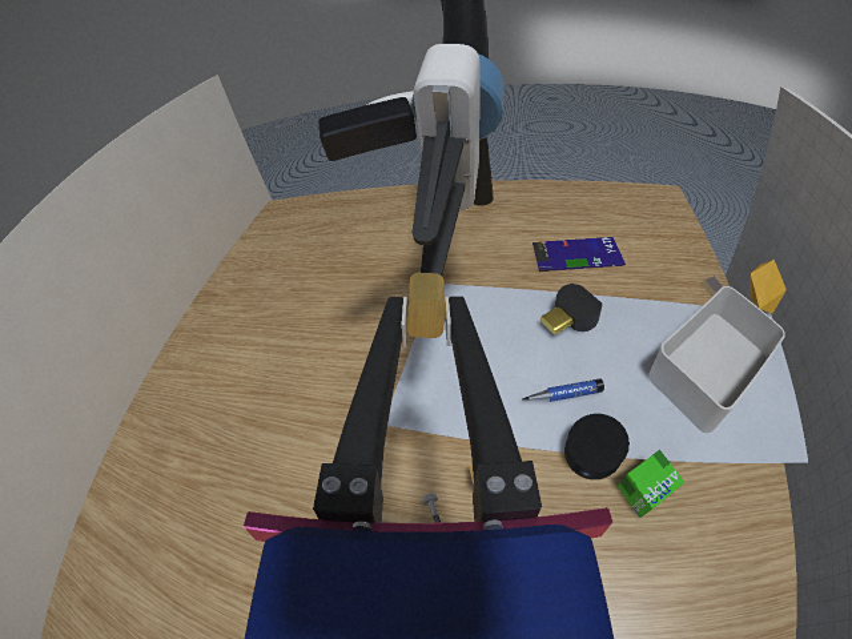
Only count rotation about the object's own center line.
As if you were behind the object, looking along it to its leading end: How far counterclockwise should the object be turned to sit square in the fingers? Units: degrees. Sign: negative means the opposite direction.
5
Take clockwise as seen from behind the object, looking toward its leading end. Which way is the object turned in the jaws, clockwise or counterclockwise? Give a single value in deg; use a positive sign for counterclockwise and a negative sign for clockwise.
-5
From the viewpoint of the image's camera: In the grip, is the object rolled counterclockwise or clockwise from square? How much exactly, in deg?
5 deg clockwise
